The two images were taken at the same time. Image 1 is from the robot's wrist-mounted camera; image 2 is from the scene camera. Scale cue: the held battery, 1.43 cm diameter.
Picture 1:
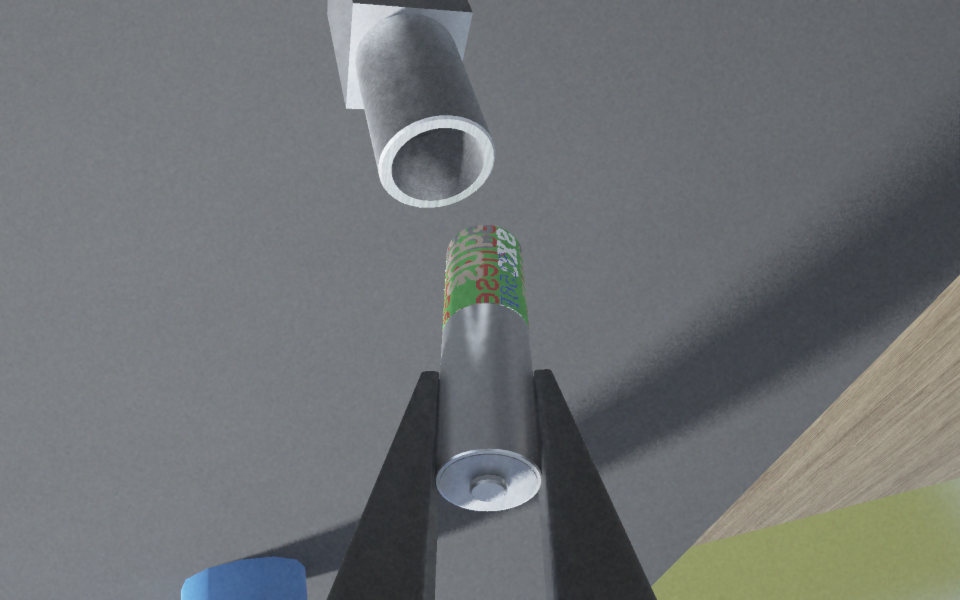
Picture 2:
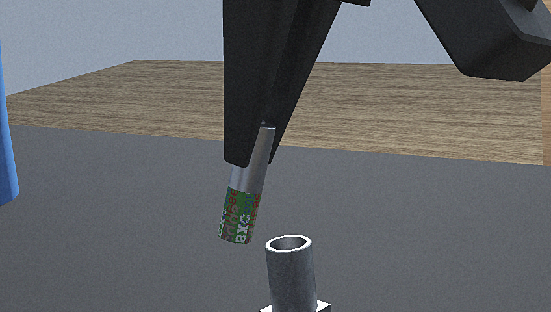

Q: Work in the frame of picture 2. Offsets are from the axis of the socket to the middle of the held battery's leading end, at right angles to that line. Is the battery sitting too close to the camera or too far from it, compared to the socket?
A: Too far
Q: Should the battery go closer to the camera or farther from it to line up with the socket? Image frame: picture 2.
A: Closer
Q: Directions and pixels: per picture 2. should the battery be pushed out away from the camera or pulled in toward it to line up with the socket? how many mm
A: pulled in toward the camera, 6.9 mm
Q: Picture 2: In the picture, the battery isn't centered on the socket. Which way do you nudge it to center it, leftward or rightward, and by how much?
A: Rightward, 22.0 mm
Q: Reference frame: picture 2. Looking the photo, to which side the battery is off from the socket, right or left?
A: Left
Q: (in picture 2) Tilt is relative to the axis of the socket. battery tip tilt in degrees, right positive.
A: -18
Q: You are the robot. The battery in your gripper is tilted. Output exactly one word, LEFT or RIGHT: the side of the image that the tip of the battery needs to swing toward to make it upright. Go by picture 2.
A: RIGHT
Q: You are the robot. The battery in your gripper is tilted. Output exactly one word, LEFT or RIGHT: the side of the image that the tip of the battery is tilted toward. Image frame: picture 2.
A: LEFT
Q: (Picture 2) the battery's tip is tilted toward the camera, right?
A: yes
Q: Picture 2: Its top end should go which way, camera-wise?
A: Toward the camera.
